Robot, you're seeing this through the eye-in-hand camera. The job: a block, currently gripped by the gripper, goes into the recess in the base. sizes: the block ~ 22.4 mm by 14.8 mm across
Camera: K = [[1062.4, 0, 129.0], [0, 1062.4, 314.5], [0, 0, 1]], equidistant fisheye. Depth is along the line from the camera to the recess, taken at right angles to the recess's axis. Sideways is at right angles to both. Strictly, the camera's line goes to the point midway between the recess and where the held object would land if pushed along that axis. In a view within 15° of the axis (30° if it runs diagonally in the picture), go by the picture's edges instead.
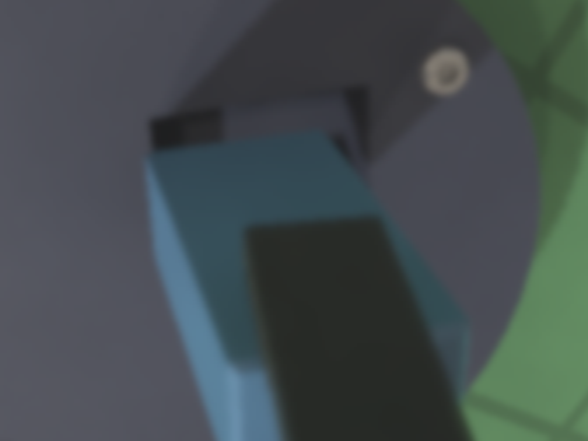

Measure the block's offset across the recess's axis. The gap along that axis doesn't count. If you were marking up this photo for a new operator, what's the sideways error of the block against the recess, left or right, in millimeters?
Left, 4.4 mm
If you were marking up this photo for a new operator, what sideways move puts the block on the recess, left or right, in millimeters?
Right, 4.4 mm
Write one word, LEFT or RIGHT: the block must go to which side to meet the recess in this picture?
RIGHT
